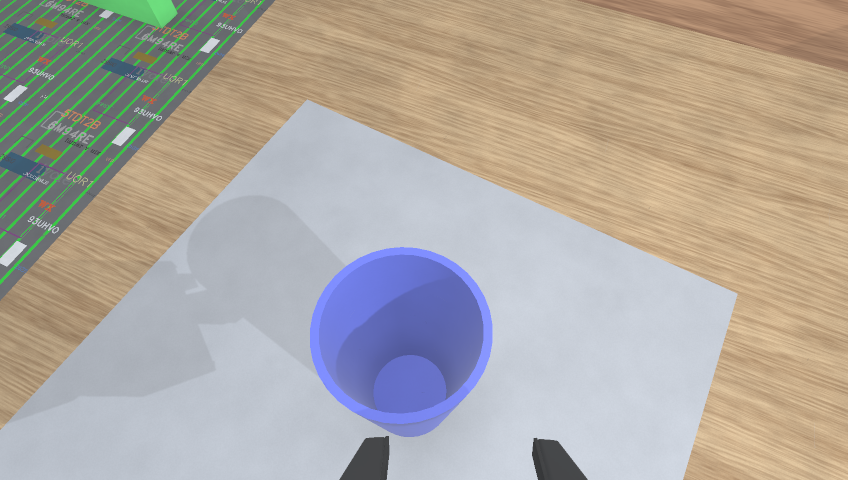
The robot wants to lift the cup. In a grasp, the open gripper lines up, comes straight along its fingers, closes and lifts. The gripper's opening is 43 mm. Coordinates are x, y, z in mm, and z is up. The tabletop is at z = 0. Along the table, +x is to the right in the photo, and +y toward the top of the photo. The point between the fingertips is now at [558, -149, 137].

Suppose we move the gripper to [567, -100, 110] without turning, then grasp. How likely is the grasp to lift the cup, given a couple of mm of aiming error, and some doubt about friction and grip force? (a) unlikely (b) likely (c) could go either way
b

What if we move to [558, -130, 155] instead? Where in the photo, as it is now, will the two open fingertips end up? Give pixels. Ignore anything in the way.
[387, 362] and [537, 364]
